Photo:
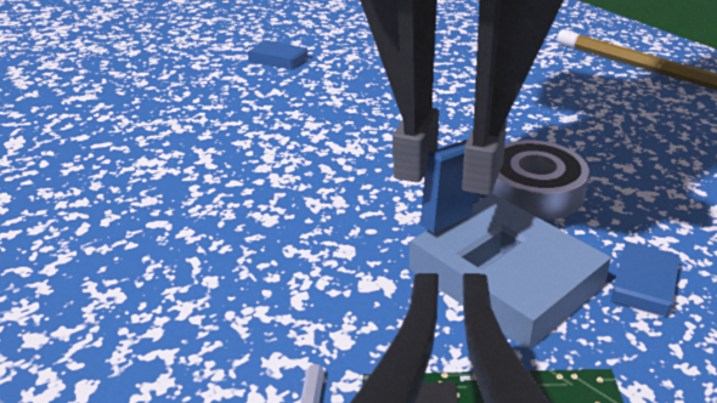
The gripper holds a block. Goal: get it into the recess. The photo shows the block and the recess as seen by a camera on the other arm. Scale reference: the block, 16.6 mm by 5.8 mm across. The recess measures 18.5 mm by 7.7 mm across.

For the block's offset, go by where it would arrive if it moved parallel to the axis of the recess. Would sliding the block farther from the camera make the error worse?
Yes
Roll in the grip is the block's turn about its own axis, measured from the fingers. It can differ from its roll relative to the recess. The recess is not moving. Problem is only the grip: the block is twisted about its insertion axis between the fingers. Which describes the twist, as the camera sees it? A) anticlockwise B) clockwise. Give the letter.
B
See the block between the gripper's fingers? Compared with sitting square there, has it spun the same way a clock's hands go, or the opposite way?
It has spun the same way as a clock's hands, by 30°.
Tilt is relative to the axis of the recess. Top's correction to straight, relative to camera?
5° toward the camera.
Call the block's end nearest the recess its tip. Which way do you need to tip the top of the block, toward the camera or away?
toward
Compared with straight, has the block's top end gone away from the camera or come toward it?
Away
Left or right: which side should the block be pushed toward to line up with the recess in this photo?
right
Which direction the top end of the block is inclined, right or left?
It is inclined to the right.
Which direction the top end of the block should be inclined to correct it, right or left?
It should be inclined to the left.
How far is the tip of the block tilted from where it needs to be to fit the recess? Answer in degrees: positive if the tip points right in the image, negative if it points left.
-3°
